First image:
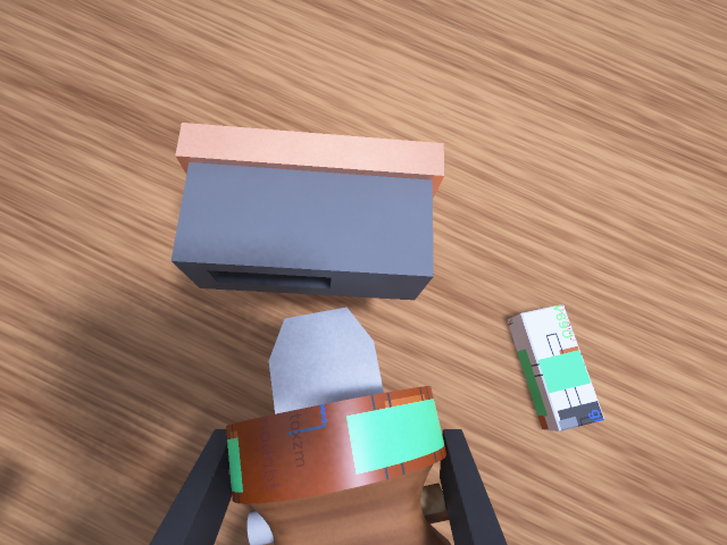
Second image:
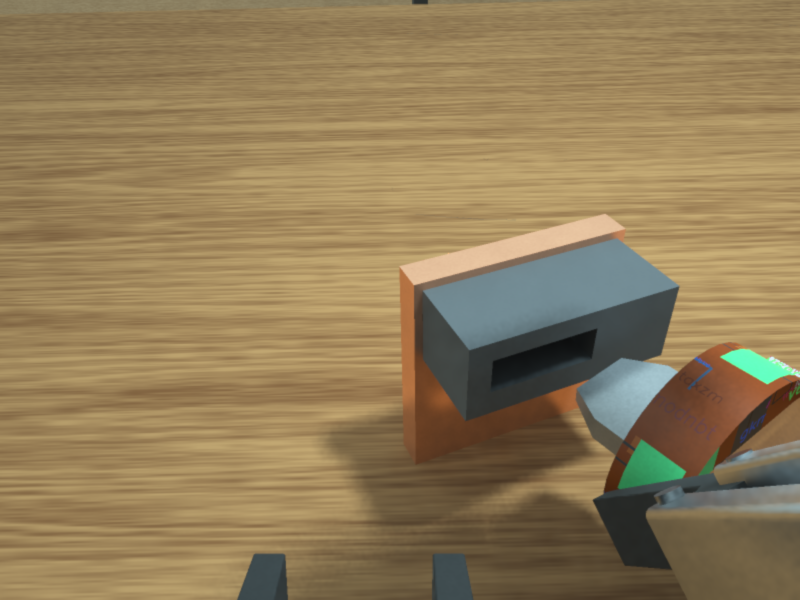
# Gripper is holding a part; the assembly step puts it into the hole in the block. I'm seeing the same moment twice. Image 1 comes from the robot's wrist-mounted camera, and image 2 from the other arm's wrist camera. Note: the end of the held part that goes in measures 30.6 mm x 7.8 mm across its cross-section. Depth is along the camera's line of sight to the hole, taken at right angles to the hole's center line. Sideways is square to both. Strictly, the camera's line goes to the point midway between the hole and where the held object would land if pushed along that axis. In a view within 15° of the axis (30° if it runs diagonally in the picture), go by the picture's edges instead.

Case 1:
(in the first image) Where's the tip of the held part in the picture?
[316, 314]

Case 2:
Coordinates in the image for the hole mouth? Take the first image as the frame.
[272, 280]

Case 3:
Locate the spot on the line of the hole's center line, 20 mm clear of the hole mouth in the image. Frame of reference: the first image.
[264, 347]

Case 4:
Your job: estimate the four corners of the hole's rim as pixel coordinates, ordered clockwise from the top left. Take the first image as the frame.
[206, 270], [330, 277], [330, 288], [217, 282]

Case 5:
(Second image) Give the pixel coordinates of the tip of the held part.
[598, 378]

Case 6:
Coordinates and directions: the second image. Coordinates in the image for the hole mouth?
[544, 360]

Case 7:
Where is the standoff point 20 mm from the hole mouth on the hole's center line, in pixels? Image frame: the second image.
[585, 405]

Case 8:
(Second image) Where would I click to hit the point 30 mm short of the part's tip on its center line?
[687, 439]

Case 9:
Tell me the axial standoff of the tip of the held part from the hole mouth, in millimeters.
9 mm

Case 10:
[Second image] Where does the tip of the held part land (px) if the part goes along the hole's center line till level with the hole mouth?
[581, 360]

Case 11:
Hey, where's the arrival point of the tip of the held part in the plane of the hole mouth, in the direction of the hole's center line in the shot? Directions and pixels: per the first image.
[318, 287]

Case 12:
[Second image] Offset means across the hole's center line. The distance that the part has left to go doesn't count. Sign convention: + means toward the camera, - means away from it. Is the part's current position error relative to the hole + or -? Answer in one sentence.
The error is -.

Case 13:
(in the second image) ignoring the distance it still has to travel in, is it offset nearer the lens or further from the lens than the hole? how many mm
further from the lens, 12 mm

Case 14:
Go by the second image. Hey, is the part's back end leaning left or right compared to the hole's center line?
Right

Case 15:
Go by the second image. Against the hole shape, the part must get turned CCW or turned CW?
CW

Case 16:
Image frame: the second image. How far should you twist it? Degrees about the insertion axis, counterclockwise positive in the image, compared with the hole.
-4

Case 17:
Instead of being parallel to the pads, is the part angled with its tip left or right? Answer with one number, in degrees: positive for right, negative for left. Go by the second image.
-11

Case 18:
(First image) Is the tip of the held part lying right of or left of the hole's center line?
Right

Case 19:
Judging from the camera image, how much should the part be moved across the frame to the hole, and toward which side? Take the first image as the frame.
14 mm toward the left
